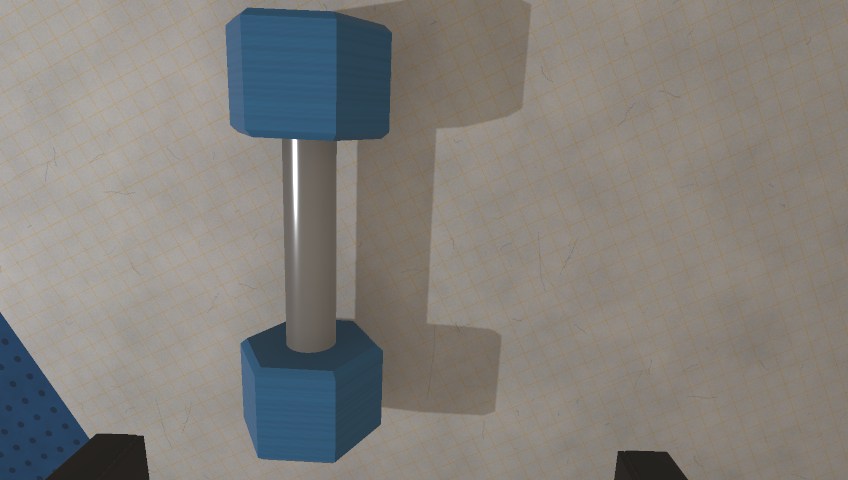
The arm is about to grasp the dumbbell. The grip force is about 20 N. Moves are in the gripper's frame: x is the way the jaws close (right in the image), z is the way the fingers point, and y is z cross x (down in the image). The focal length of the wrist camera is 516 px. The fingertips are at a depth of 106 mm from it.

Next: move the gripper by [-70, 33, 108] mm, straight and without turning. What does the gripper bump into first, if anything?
Nothing

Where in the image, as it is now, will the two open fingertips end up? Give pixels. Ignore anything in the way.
[132, 358] and [353, 364]

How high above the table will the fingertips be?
65 mm

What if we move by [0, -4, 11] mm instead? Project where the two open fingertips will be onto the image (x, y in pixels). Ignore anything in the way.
[174, 422] and [597, 436]
